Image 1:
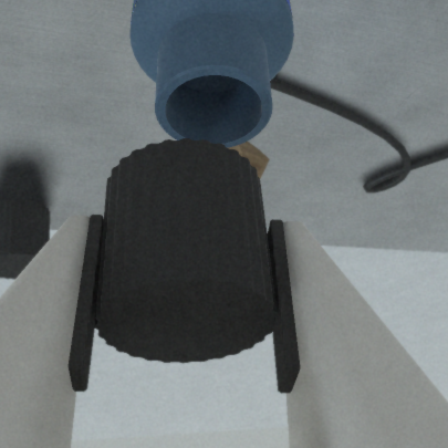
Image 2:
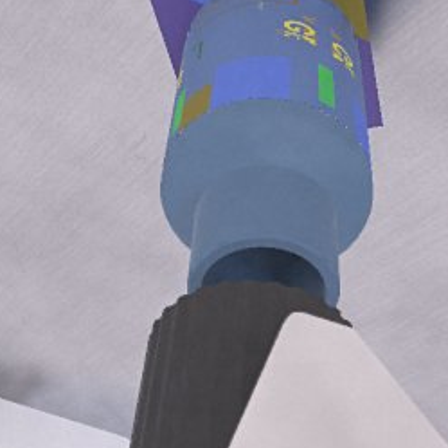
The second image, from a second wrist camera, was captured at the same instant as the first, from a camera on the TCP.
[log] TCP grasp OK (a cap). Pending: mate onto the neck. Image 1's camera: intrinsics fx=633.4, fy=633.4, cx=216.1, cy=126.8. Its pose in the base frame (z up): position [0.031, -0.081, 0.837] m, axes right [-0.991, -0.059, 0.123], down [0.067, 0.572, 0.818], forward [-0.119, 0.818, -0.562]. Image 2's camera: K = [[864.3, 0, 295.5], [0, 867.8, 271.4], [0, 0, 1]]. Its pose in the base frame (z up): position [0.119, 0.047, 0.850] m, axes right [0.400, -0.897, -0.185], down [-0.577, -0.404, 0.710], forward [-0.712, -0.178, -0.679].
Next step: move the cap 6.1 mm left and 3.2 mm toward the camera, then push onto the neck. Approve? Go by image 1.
Not yet. That move goes the wrong way. Move the cap 6.1 mm right and 3.2 mm toward the camera. Then guide it straight on.
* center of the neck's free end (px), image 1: (213, 111)
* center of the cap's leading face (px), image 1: (183, 190)
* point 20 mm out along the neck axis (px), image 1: (215, 186)
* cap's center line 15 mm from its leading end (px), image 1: (185, 257)
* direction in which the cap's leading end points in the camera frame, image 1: [-0.05, -0.73, 0.69]
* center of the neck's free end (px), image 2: (263, 293)
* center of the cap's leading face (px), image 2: (254, 352)
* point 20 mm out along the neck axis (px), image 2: (260, 392)
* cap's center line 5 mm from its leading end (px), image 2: (252, 381)
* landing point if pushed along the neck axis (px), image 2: (258, 262)
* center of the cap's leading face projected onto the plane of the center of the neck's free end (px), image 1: (185, 122)
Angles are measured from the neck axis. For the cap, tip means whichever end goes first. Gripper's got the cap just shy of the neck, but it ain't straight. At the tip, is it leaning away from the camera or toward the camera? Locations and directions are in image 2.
Toward
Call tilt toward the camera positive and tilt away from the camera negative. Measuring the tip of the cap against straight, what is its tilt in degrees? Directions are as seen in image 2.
+1.7°
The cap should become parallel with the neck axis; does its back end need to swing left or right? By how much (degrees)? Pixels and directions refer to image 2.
1.0 degrees right
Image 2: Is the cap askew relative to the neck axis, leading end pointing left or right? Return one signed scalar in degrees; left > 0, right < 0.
-1.0
